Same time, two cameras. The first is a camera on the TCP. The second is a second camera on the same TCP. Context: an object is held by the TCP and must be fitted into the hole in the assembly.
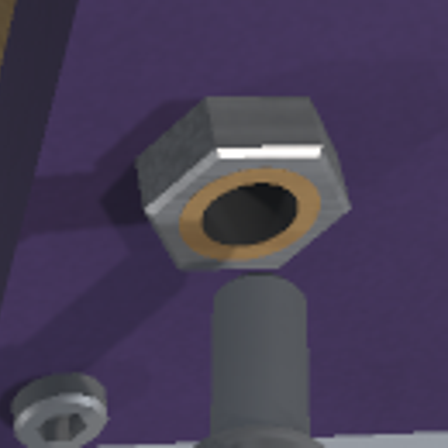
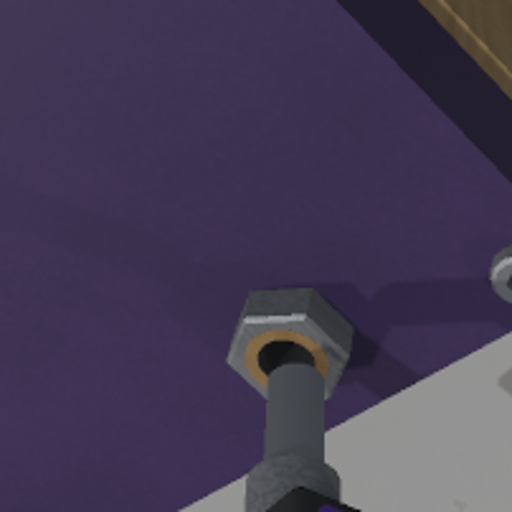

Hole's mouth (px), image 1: [249, 214]
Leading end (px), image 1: [259, 292]
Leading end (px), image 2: [296, 374]
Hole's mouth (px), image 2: [286, 362]
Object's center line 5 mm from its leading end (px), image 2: [295, 421]
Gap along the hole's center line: 3.4 mm
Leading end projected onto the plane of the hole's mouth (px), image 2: [301, 347]
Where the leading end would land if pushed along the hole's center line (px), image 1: [249, 242]
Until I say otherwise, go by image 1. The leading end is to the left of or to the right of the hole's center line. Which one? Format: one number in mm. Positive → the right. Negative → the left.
-0.4
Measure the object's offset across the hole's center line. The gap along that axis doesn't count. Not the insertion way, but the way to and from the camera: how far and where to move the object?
2.7 mm closer to the camera
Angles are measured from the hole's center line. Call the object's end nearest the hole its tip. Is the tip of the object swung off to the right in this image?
Yes.
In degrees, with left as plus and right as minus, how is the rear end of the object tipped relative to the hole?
+10°
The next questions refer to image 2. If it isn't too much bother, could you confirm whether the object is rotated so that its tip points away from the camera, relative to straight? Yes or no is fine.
No
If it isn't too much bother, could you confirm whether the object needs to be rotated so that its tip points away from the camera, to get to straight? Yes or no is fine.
Yes
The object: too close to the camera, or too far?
Too close
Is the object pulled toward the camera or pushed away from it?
pulled
